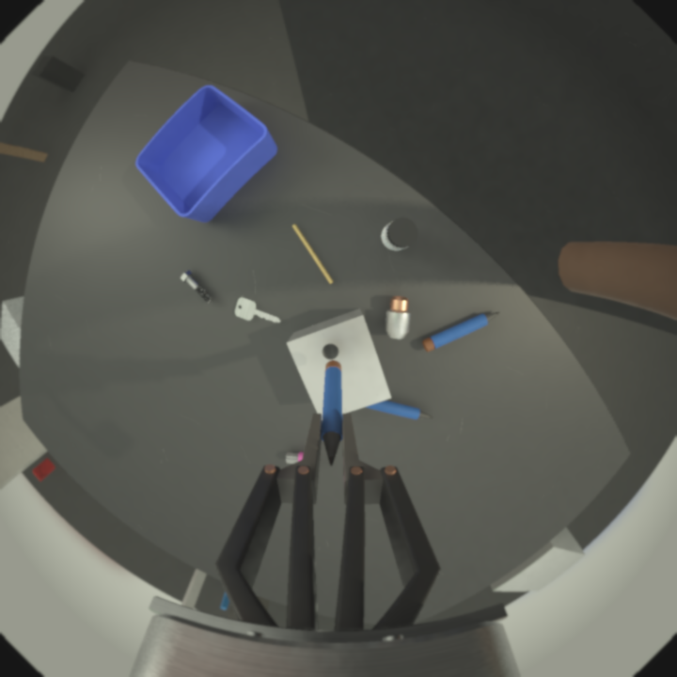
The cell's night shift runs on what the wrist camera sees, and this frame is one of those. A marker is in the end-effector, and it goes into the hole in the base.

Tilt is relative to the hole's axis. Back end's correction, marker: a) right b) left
b

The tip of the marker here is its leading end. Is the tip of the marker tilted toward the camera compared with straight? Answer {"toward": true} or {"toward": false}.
{"toward": true}

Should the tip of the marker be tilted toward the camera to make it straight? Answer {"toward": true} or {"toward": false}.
{"toward": false}

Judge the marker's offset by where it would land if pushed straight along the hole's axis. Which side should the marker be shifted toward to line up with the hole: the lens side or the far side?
the lens side

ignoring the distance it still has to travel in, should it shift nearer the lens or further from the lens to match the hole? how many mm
nearer the lens, 4.4 mm

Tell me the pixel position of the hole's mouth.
(330, 351)

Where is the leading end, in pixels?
(333, 366)

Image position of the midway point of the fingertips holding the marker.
(332, 424)

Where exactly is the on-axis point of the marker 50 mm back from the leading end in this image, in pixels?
(332, 410)

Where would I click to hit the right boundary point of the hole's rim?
(338, 352)

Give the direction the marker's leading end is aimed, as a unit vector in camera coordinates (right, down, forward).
[0.00, -0.50, 0.87]

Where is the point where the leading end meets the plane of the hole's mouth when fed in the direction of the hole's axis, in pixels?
(334, 356)

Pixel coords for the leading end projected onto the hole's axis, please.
(329, 360)
